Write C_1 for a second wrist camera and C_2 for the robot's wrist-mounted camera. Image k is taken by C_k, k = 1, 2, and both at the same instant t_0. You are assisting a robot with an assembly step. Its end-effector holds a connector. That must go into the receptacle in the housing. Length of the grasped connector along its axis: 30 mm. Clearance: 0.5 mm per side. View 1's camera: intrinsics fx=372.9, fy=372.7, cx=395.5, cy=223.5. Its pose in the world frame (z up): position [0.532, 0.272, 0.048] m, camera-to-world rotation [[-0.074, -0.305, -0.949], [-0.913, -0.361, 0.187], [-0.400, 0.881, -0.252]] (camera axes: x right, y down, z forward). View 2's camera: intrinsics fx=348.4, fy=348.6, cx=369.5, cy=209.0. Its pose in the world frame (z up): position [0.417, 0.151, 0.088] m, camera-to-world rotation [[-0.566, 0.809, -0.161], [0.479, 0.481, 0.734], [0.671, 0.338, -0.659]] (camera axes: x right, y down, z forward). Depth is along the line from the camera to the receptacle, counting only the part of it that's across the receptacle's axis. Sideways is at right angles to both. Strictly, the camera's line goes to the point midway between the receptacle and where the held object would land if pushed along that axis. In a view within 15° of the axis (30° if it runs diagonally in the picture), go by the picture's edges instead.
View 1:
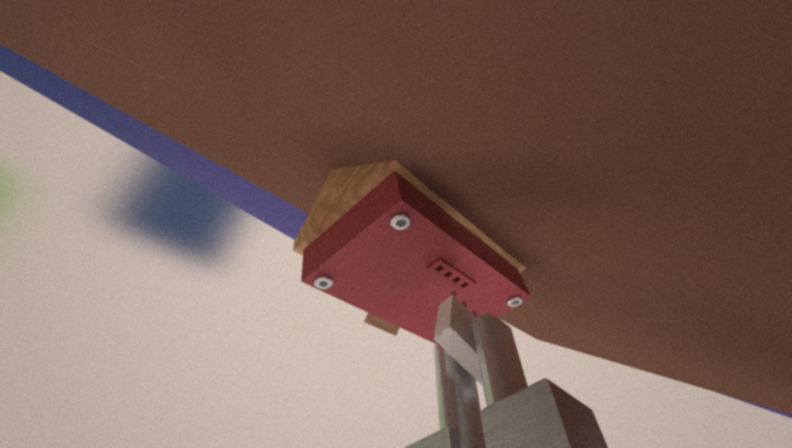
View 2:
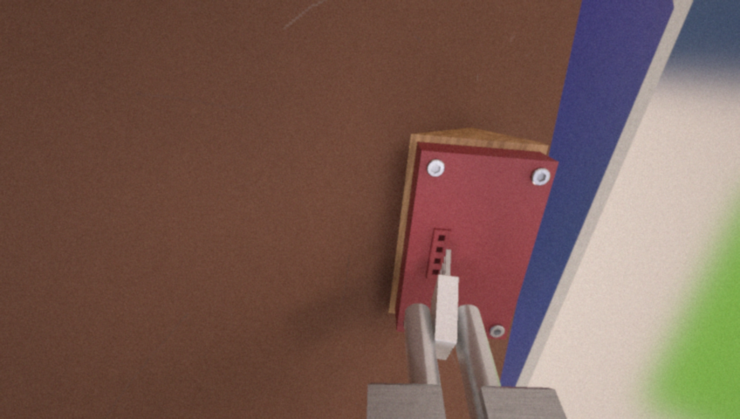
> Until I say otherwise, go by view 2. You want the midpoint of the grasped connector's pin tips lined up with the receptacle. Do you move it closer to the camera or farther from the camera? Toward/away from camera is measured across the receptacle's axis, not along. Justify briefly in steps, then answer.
View 2: tip at (445, 261), receptacle at (438, 255)
View 1: tip at (468, 307), receptacle at (452, 277)
Let g be the gap along the axis, d the offset away from view 2's camera, and s the offset to the right in view 2
s ≈ 1.7 mm
In view 2 it looks 2.4 mm out along the axis: 0.53 g + 0.85 d - 0.01 s = 2.4
In view 1 it looks 11.5 mm out along the axis: 0.8 g - 0.37 d + 0.47 s = 11.5
Solving: g = 11.4 mm, d = -4.3 mm
Final answer: Farther
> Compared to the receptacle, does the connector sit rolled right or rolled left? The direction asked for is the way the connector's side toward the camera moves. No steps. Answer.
Left
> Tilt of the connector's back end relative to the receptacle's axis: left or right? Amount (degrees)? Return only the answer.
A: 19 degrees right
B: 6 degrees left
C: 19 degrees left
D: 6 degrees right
C
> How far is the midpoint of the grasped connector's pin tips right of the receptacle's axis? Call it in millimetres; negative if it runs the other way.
+1.7
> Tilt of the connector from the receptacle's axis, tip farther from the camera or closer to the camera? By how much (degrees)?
Closer, 28 degrees
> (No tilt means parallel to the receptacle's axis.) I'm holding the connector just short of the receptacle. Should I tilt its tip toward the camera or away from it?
Away from the camera.
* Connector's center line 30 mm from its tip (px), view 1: (469, 358)
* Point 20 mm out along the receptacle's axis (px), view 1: (467, 325)
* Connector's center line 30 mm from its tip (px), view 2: (440, 349)
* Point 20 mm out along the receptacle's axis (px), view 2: (448, 286)
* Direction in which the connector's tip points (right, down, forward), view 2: [0.16, -0.81, 0.56]
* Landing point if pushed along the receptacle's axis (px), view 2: (439, 245)
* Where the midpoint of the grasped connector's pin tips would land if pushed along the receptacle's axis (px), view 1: (460, 282)
